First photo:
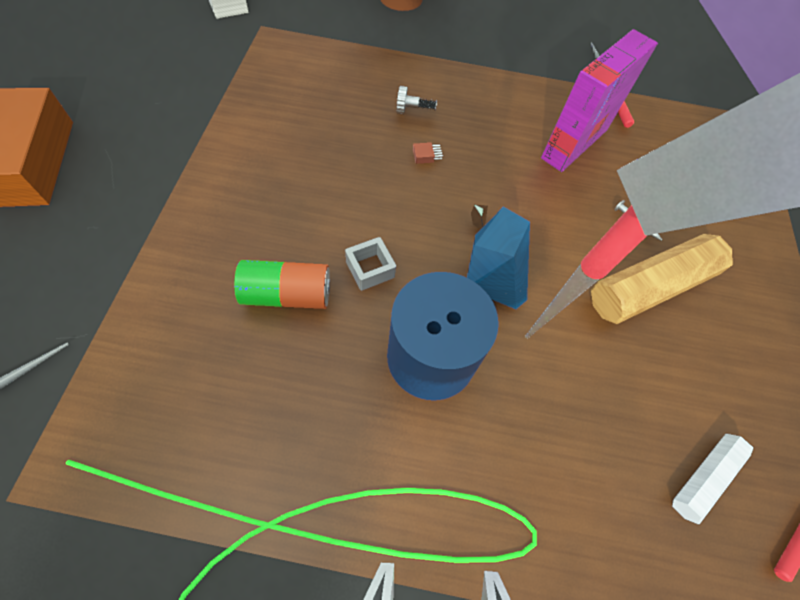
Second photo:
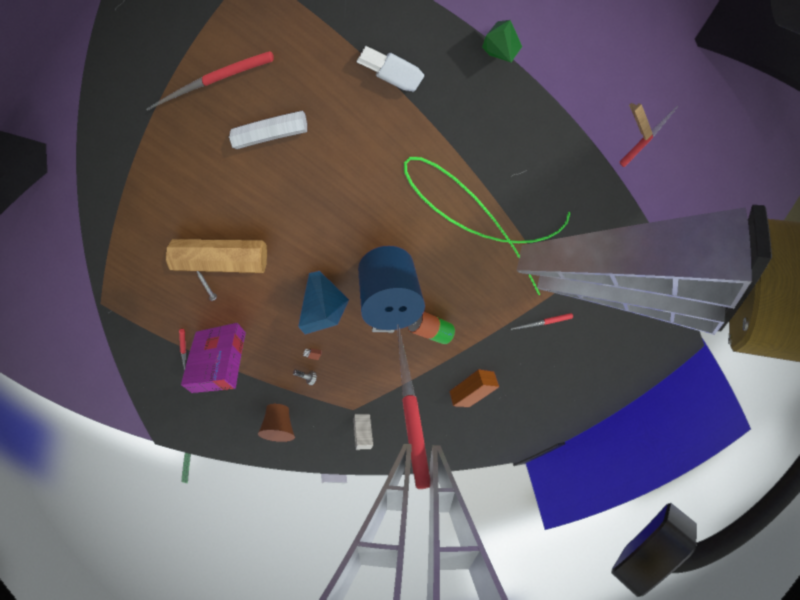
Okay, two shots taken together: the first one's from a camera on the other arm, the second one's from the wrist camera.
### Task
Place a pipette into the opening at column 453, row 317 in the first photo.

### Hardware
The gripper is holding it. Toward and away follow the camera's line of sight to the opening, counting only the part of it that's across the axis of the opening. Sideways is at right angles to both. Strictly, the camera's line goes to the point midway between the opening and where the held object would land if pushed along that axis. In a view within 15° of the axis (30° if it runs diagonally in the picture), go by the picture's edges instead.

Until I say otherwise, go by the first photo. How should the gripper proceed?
Tilt the pipette's back end 3 deg left, pivoting on its tip. Move the pipette 30.5 mm left and 14.0 mm away from the camera. Then guide it straight in.
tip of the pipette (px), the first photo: (526, 336)
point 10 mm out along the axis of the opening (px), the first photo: (457, 308)
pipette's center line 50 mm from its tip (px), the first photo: (590, 271)
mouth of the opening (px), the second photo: (389, 309)
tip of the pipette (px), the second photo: (397, 325)
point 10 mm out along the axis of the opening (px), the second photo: (390, 318)
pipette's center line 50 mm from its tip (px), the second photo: (408, 395)
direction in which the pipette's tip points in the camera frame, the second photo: [-0.12, -0.67, 0.73]
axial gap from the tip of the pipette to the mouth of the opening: 42.5 mm
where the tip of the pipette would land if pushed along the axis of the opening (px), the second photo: (389, 278)
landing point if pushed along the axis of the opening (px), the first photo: (498, 373)
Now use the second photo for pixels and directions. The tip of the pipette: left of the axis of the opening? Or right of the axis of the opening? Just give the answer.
right
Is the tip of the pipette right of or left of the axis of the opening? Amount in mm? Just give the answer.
right, 4.3 mm
